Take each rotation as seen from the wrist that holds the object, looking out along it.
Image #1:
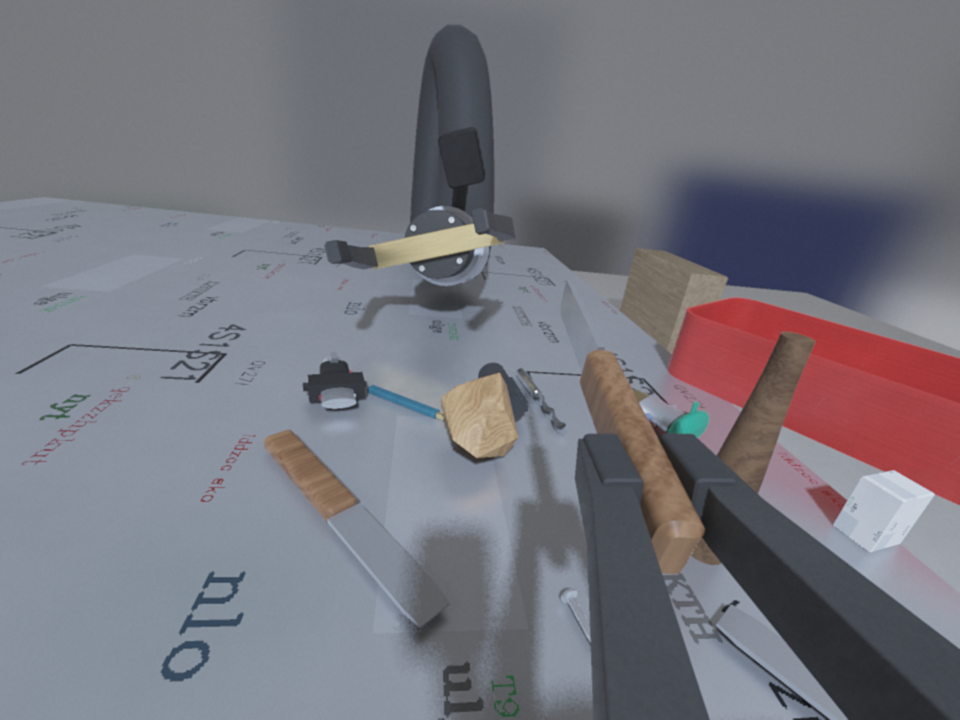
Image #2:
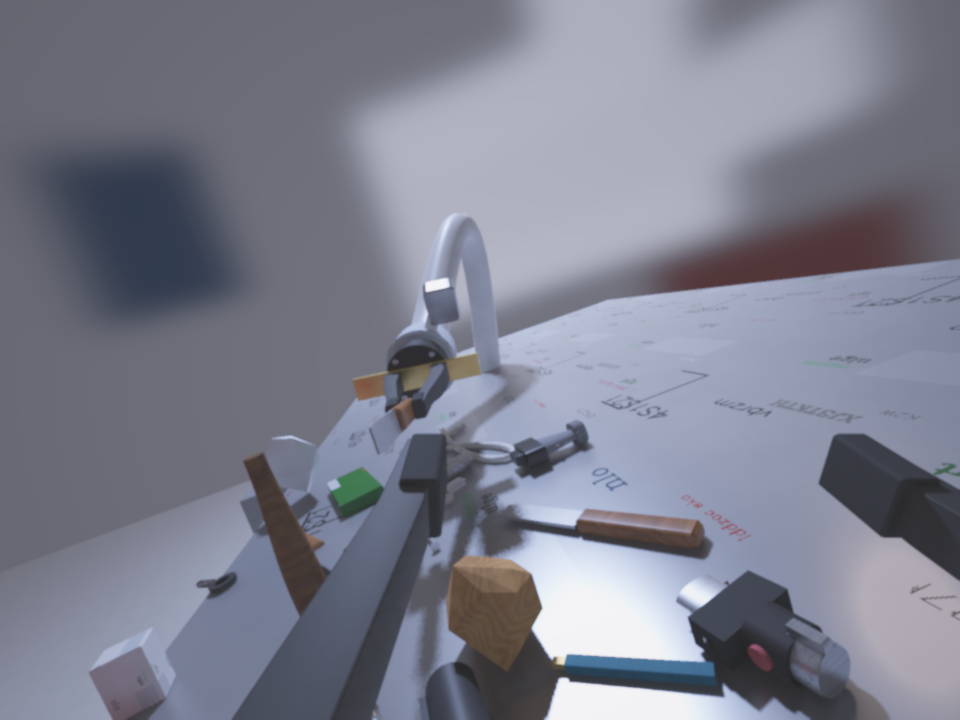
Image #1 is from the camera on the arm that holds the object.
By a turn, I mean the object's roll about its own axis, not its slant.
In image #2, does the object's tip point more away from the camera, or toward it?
Toward

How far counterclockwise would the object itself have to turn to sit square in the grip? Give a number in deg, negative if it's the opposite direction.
6.8

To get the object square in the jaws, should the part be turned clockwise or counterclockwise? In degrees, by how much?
Counterclockwise, 6.8°
